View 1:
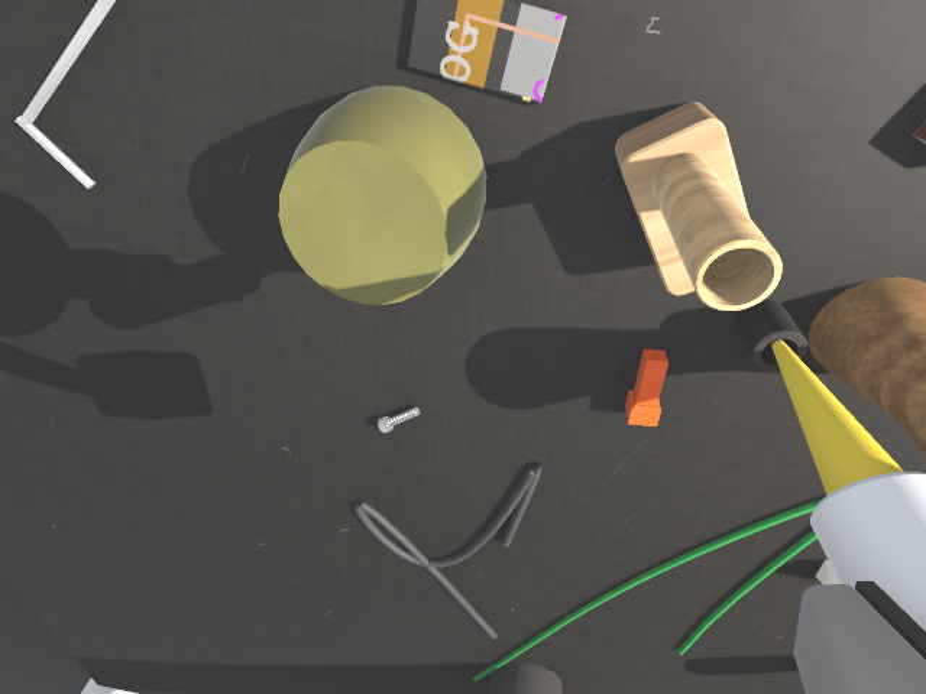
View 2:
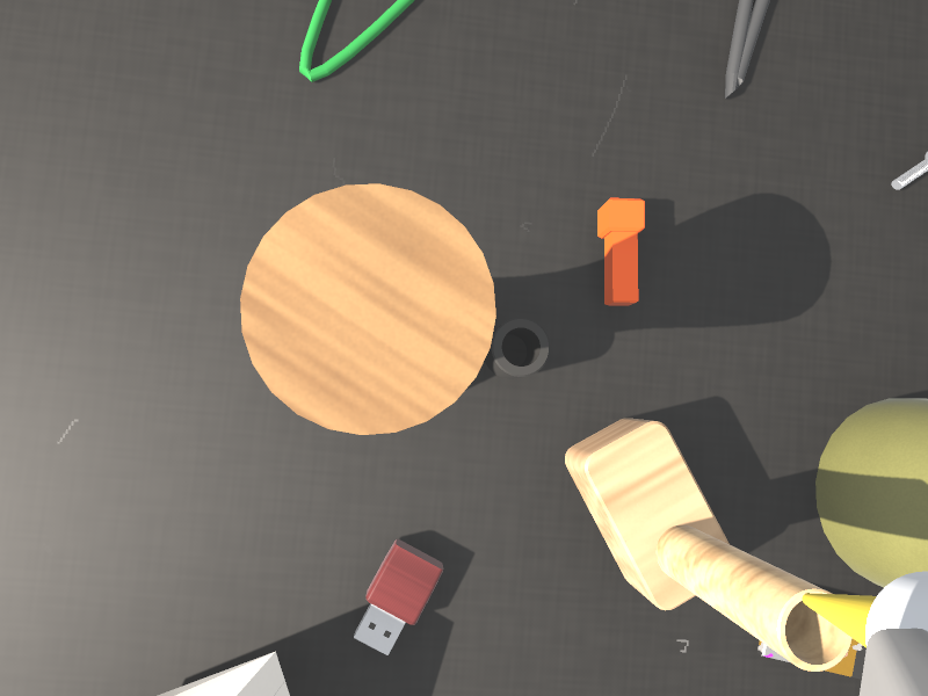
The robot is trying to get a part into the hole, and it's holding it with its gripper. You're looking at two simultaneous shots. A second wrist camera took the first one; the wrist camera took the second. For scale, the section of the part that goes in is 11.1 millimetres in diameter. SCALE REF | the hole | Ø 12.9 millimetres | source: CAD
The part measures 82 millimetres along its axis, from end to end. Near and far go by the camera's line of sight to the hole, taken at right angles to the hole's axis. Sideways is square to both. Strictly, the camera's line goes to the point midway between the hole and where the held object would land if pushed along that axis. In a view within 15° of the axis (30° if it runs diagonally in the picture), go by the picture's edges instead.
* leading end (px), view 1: [777, 344]
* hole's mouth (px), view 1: [737, 277]
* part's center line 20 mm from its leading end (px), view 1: [830, 429]
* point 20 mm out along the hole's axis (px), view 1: [771, 334]
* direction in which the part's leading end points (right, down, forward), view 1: [0.00, -0.70, 0.72]
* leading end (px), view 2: [808, 599]
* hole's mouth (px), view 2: [816, 630]
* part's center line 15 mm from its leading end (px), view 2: [855, 616]
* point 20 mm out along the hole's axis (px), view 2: [896, 677]
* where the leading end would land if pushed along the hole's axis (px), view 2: [778, 584]
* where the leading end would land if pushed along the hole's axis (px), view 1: [763, 319]
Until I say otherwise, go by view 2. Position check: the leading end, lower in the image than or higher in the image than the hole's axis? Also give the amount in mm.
higher, 4 mm
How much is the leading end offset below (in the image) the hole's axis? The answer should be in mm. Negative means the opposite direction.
-4
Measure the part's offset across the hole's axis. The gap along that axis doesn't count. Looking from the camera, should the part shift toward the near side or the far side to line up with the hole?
Far side
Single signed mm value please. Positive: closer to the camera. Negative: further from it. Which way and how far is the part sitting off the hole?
11
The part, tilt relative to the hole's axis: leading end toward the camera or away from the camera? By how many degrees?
away, 11 deg
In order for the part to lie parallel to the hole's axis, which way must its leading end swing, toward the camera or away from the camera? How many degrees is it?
toward, 11 deg
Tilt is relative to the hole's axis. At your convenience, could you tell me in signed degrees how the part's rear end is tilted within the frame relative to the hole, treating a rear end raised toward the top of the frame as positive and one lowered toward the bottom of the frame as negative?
+4°
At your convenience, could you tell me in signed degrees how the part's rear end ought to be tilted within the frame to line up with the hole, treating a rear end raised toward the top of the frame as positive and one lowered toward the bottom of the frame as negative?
-4°
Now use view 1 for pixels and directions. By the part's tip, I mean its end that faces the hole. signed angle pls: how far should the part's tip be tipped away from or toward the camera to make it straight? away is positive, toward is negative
+12°
